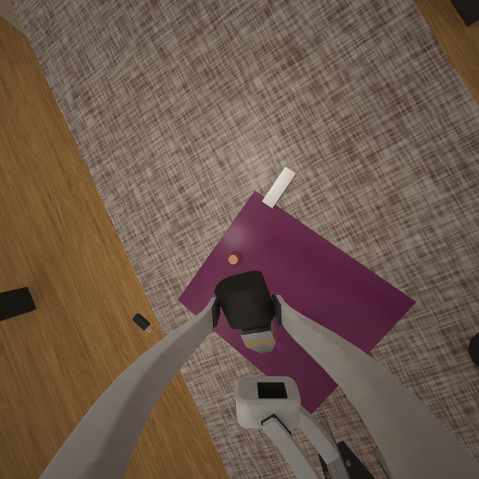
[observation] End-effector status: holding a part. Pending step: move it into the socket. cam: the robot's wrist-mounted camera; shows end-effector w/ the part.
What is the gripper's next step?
Tilt the part's back end 17° right and 11° away from the camera, pivoting on its leading end. Roll it 10° counterclockwise, as seen from its back end. Move the part 4.6 mm right and 3.1 mm away from the camera. Then push it straight in.
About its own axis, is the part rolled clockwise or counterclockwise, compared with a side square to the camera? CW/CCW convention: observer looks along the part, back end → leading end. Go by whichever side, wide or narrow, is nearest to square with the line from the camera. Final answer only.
Clockwise
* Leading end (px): (265, 349)
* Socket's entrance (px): (271, 389)
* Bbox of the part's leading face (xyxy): [260, 345, 271, 353]
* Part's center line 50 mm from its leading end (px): (244, 297)
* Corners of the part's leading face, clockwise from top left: (260, 346), (271, 345), (271, 351), (260, 353)
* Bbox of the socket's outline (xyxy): [257, 382, 287, 398]
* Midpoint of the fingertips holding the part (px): (246, 303)
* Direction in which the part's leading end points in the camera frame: [0.35, 0.90, 0.27]
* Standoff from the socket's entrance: 40.0 mm
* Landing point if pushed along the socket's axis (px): (266, 392)
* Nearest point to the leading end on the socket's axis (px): (271, 346)
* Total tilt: 20°
